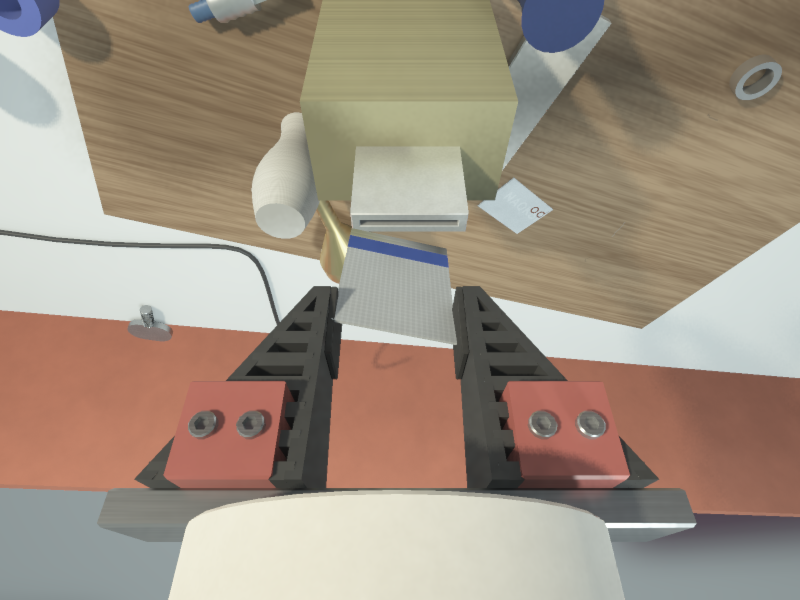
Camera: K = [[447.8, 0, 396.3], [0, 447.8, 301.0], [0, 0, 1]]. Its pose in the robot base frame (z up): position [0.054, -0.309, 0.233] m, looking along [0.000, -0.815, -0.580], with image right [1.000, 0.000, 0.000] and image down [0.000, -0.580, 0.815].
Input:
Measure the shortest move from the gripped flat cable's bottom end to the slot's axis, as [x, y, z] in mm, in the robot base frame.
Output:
[3.0, 0.1, 0.0]
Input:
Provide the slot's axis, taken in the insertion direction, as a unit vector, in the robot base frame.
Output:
[0.00, 0.00, -1.00]
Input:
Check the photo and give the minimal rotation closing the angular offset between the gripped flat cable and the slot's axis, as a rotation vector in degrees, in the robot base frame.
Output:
[17, 2, 0]
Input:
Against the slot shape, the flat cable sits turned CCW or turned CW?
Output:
CW
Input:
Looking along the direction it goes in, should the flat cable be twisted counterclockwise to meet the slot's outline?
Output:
Yes.
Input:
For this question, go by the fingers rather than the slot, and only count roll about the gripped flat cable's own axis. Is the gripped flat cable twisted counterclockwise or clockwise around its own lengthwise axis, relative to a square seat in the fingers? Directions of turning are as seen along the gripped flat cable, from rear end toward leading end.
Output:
Clockwise
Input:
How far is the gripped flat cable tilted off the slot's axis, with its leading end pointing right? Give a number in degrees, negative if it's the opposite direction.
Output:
1
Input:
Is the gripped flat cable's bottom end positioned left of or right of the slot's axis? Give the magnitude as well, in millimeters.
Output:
Left, 3.0 mm
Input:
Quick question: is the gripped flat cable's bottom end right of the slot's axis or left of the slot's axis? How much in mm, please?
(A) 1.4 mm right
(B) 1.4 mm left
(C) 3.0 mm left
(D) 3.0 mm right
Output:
C
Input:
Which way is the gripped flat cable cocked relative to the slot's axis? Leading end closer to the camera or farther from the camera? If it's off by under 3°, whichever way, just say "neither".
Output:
Farther
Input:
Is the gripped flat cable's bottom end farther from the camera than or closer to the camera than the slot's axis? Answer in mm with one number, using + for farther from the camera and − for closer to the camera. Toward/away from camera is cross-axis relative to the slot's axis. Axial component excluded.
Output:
0.0
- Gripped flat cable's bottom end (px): [399, 240]
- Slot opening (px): [409, 223]
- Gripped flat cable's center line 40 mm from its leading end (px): [395, 330]
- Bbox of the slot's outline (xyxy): [359, 220, 458, 225]
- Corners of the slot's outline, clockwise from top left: [359, 220], [458, 220], [457, 225], [360, 225]
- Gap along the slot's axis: 6.8 mm
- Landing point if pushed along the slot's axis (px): [399, 223]
